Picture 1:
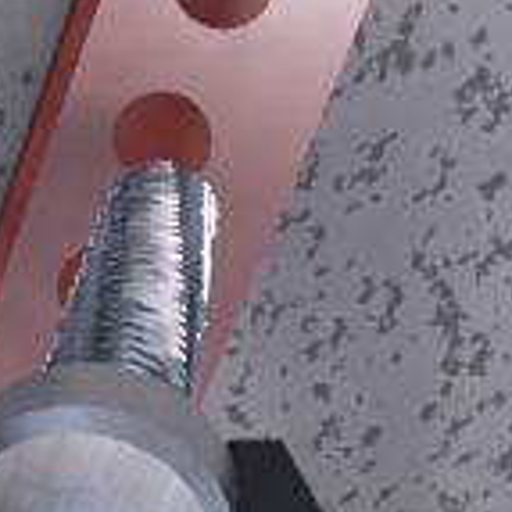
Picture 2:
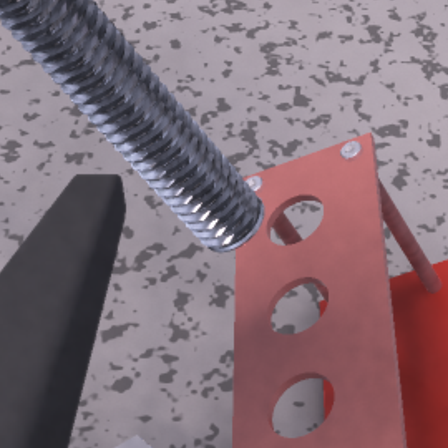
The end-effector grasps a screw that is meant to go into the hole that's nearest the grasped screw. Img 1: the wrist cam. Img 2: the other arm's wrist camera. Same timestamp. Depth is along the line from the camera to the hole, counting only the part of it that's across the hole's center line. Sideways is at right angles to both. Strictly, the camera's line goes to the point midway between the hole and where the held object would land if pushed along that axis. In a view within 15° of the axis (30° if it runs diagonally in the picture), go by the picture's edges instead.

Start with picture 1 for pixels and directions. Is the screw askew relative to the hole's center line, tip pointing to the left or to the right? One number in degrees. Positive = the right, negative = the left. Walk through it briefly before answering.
Tip at (160, 211)
50 mm back along its center line: (130, 340)
If it were straight, that would be at (157, 352)
The difference has a component of 26.7 px to the left
At about 9.15 px/mm, that's 26.7 / 9.15 = 2.9 mm
Its rear end leans asin(2.9 / 50) = 3° that way, so its tip points to the right
=> +3

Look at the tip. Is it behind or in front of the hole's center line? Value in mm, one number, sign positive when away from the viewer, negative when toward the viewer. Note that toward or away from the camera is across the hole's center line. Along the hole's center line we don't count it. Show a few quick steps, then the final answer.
Picture 1: tip at (160, 211), hole at (161, 139)
Picture 2: tip at (235, 225), hole at (297, 305)
Let g be the gap along the axis, d the offset away from picture 1's camera, and s the offset to the right in picture 1
s ≈ 0.0 mm
In picture 1 it looks 10.2 mm out along the axis: 0.26 g + 0.97 d = 10.2
In picture 2 it looks 22.1 mm out along the axis: 0.71 g - 0.7 d - 0.1 s = 22.1
Solving: g = 32.8 mm, d = 1.7 mm
=> +1.7

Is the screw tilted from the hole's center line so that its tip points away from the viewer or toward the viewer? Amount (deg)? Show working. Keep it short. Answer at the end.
If it were straight, the screw would be seen about 18° from end-on
It's seen about 17° from end-on
Its rear end leans 18 - 17 = 1° toward the viewer, so its tip points away from the viewer
=> 1° away
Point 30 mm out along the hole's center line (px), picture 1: (160, 194)
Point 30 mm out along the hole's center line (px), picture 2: (239, 228)
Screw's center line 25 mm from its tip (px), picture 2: (171, 152)
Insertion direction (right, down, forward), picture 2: [0.39, 0.64, 0.66]
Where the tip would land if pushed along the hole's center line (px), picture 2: (299, 309)
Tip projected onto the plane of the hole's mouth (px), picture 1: (161, 149)
